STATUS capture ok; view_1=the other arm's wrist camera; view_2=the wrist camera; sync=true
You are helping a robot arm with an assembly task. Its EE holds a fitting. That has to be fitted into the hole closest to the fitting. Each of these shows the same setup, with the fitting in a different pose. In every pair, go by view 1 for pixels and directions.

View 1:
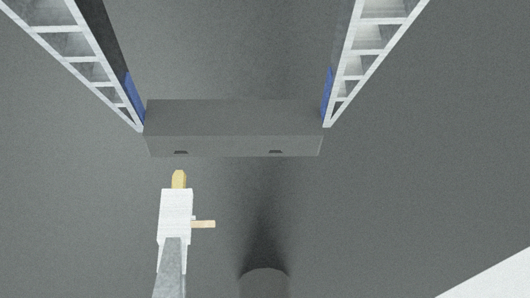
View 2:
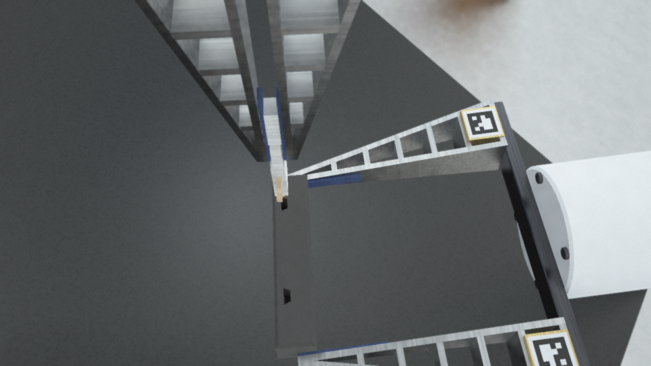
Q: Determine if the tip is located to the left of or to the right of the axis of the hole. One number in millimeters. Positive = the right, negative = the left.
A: 0.0
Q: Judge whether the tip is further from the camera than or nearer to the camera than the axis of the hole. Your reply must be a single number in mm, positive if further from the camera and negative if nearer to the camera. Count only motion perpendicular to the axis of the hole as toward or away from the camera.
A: 0.0
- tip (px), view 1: (179, 170)
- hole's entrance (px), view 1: (180, 152)

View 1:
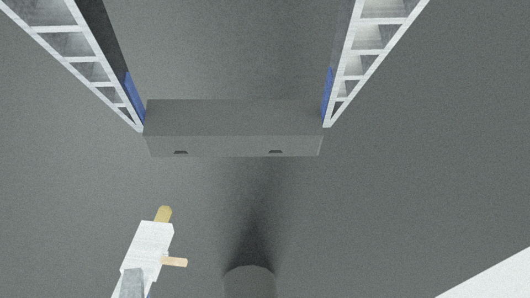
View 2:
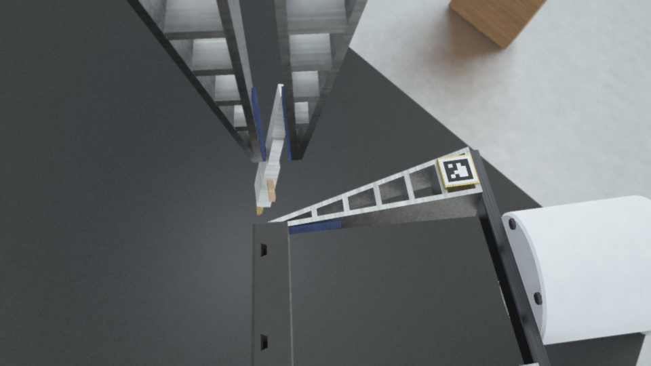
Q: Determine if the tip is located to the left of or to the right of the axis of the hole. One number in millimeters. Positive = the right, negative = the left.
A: -4.2
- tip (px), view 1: (165, 206)
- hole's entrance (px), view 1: (180, 152)

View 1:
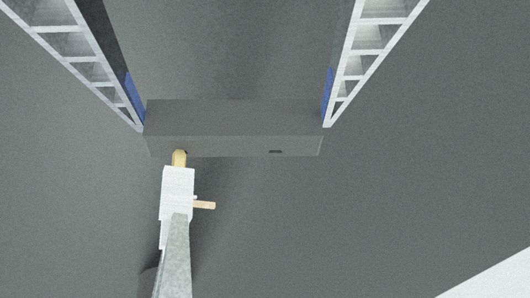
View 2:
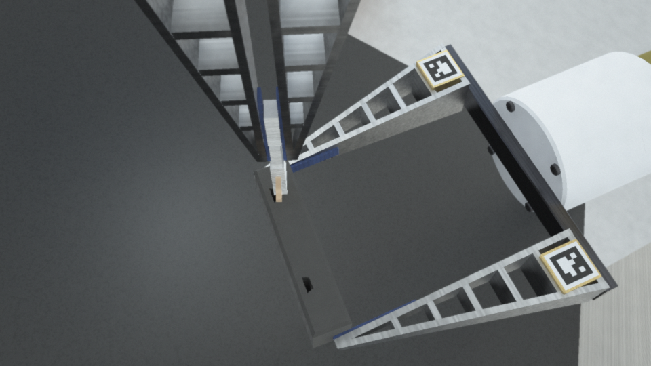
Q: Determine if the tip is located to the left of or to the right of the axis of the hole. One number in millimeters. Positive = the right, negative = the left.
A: -0.4
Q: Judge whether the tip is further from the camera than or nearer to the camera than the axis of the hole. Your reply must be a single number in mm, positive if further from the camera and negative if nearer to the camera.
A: -3.0
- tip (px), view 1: (180, 150)
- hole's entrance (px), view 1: (180, 152)
